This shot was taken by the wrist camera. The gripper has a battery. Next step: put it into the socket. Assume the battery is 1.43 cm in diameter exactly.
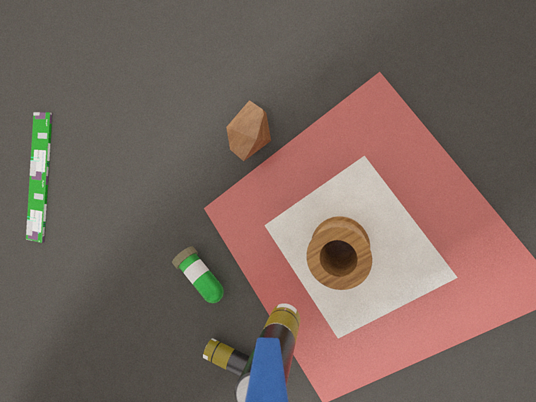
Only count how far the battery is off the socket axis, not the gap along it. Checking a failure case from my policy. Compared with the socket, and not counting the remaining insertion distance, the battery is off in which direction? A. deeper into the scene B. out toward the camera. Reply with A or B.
A

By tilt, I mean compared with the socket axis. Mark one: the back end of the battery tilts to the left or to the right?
right

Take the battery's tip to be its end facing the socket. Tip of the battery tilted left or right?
Left
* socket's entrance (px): x=338, y=258
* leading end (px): x=285, y=318
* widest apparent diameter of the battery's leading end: 31 px
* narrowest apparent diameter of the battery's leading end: 28 px
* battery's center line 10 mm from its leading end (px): x=281, y=328
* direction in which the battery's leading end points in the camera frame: [0.23, -0.01, 0.97]

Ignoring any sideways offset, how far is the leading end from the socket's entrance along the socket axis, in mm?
Hard to tell when looking along the axis: roughly 0 to 9 mm. A side view would settle it.
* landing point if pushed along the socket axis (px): x=285, y=317
